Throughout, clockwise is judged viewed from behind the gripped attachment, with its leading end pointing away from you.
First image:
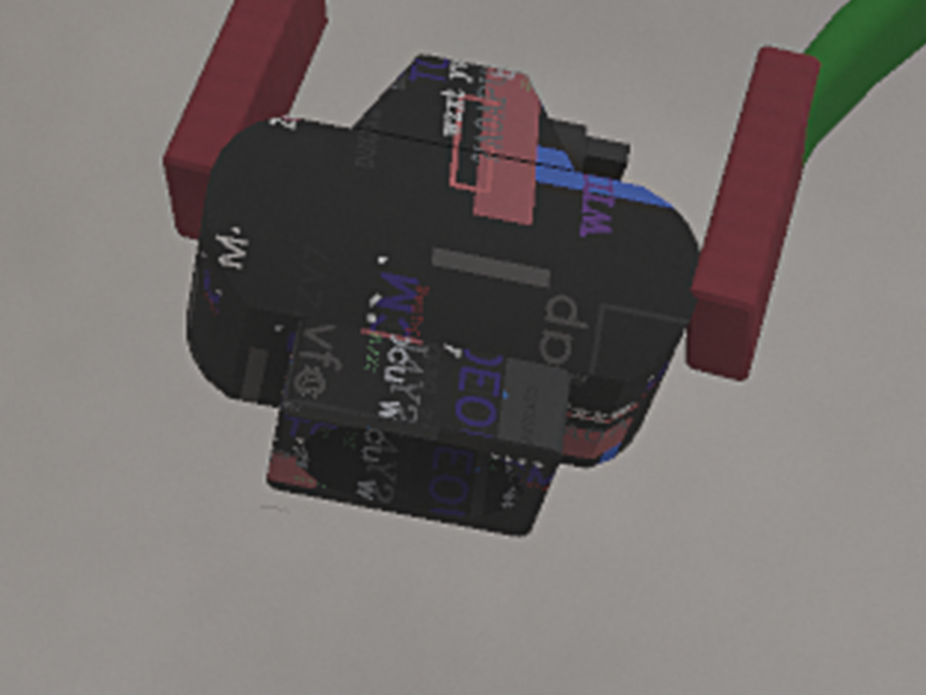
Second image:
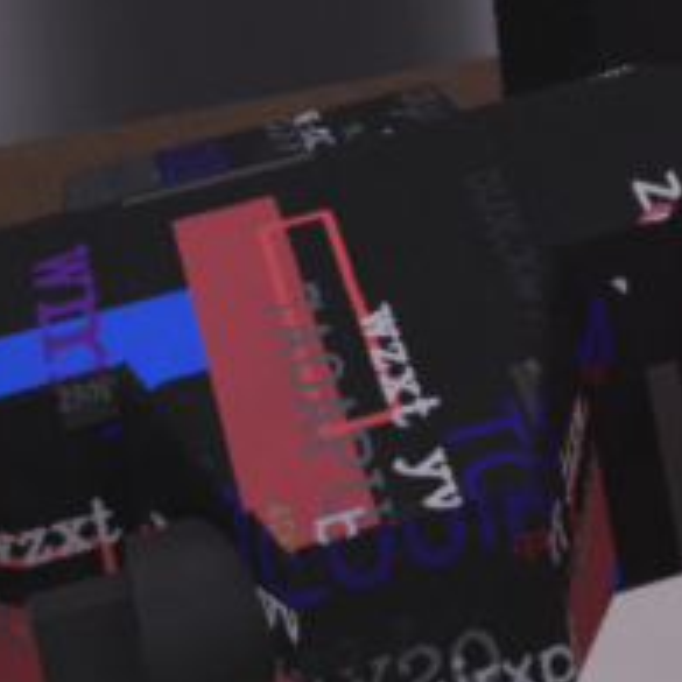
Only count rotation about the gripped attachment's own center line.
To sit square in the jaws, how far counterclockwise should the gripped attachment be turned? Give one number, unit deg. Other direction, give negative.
-11
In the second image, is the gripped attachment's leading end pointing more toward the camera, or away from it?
Away
